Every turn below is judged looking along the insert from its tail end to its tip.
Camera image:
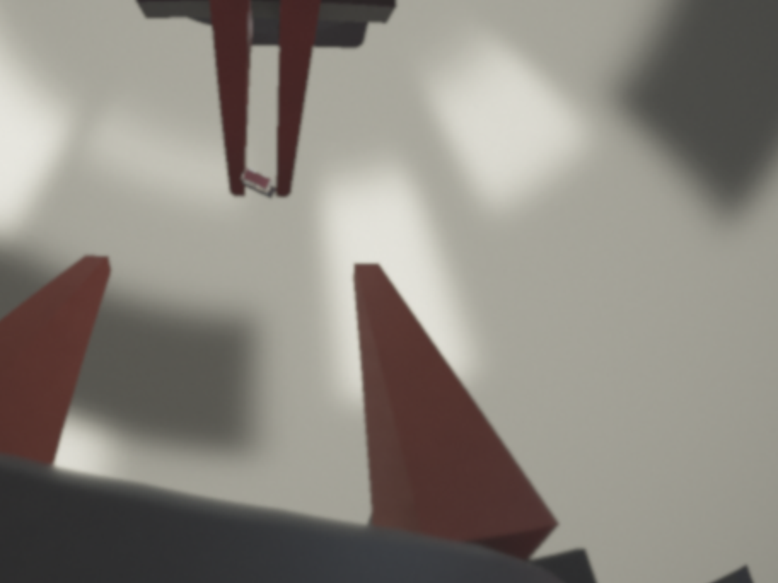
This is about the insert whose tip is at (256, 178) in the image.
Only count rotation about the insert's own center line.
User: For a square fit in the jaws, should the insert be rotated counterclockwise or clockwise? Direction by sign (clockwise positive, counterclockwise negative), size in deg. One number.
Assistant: +24
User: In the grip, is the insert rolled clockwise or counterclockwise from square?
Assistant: Counterclockwise
